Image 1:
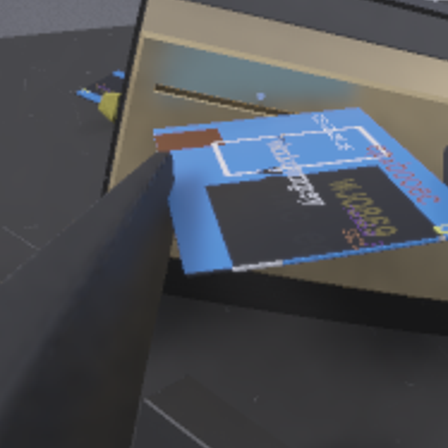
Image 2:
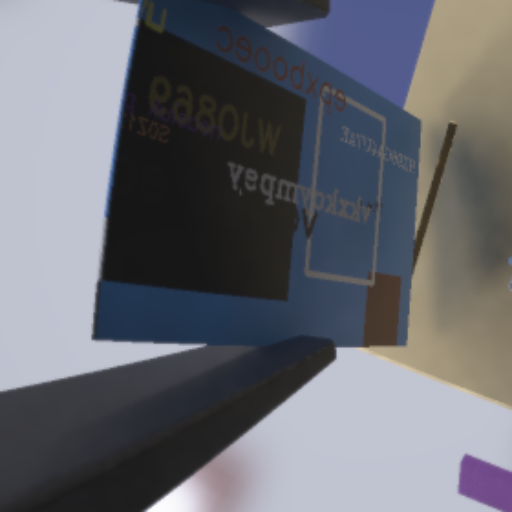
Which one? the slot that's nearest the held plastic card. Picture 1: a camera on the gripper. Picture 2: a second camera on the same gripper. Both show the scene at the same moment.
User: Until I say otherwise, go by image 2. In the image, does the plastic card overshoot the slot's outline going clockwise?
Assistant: No.

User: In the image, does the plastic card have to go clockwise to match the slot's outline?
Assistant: Yes.

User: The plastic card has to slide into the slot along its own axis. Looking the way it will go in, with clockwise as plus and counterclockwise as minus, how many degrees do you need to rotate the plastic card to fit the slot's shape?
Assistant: +17°

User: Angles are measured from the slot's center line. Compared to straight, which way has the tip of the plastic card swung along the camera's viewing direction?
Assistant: Toward the camera

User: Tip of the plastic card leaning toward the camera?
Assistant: Yes

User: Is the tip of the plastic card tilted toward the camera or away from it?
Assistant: toward

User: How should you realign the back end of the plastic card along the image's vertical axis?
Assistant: Tilt it down

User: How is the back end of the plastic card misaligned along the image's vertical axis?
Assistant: Tilted up

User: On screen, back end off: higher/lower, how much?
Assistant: Higher, 7°
